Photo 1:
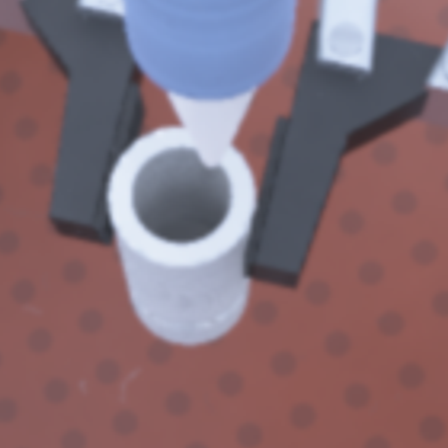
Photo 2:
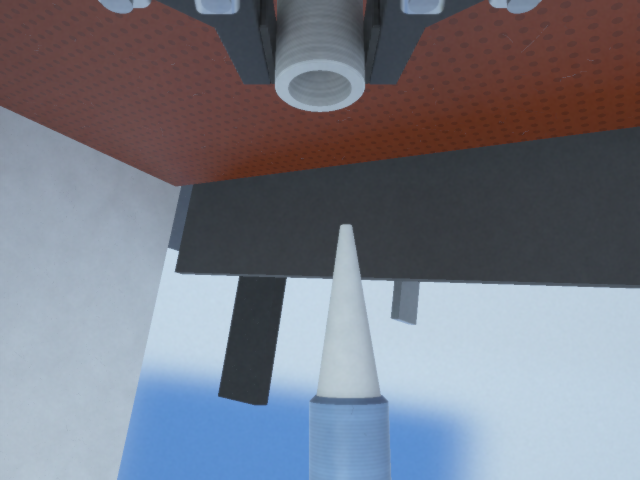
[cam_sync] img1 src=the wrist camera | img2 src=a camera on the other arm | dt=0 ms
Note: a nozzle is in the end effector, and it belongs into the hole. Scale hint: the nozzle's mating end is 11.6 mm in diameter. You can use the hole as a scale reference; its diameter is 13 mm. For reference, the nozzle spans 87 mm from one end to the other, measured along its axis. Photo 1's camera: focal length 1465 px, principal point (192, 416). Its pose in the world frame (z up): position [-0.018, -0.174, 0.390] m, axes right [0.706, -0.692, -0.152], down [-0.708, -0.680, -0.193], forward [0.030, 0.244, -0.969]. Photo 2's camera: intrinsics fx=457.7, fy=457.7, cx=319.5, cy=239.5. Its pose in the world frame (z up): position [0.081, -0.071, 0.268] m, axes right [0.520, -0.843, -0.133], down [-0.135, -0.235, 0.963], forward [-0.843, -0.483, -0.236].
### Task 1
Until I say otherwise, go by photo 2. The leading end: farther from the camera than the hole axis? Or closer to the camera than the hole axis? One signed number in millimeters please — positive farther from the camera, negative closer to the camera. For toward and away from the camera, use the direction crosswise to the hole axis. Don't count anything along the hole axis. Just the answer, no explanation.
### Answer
4.0
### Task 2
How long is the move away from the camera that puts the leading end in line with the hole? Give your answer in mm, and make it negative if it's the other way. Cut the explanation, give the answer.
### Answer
-4.0
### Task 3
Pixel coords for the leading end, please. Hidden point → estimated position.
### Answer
(346, 225)
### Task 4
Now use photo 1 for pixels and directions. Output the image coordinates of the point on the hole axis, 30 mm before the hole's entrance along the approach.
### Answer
(173, 104)
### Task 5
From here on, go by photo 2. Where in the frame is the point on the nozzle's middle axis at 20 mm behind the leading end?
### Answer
(347, 329)
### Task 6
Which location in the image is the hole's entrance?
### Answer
(320, 89)
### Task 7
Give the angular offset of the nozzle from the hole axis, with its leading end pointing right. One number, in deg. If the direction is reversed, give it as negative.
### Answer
0
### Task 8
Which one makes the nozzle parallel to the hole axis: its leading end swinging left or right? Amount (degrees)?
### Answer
0°
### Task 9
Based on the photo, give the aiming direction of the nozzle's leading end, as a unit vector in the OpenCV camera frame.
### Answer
[0.00, -0.97, 0.25]
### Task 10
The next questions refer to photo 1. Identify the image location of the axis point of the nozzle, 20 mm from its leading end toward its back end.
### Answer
(210, 81)
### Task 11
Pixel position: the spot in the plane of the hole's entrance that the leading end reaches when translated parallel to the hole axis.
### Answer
(213, 232)
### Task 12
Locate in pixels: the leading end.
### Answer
(212, 156)
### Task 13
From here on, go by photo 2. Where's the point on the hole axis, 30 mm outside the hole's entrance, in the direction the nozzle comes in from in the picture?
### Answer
(320, 231)
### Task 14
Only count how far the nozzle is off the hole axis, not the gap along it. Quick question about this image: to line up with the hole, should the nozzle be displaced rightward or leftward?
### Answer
It should be displaced leftward.
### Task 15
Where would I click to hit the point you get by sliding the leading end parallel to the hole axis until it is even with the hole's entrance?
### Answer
(344, 99)
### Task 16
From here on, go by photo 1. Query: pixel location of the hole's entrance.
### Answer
(181, 195)
